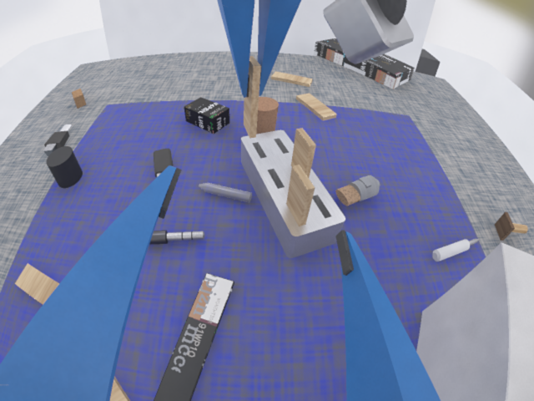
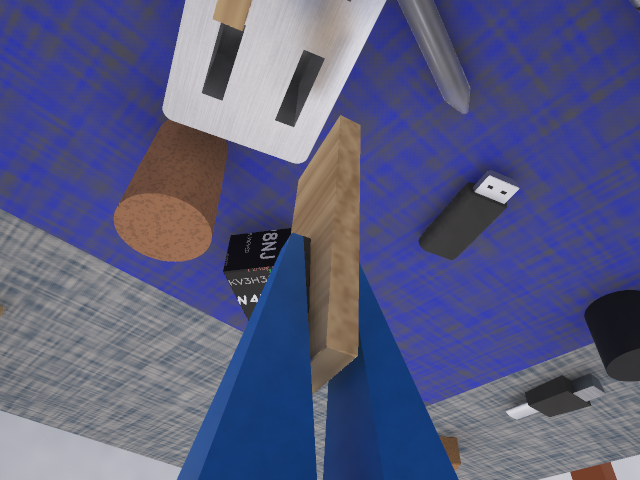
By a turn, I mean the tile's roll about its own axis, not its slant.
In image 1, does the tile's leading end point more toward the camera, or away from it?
Away
